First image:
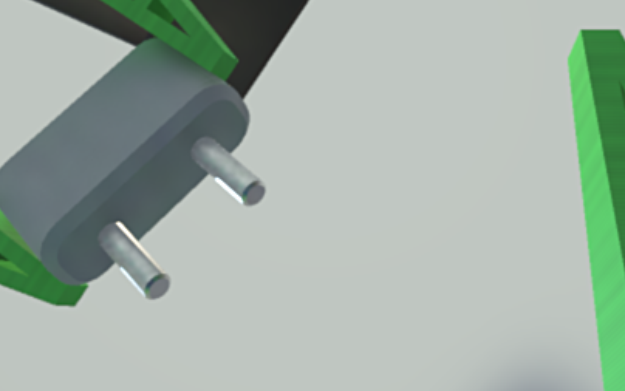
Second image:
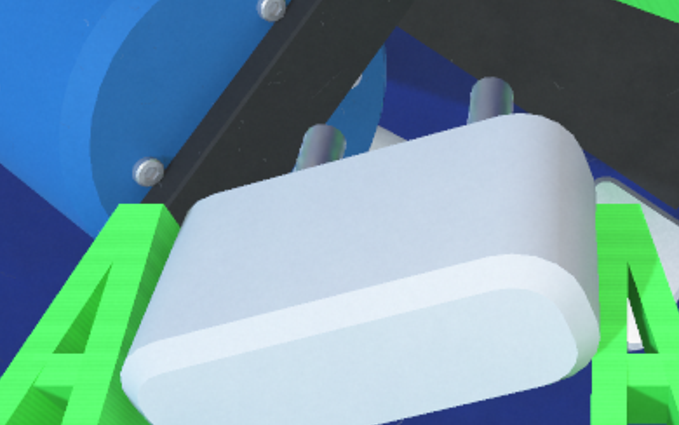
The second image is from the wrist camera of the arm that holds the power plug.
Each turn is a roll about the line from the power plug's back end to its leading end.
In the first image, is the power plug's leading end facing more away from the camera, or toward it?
Toward
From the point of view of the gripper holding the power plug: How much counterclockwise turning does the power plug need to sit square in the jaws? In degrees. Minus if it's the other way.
-16.2
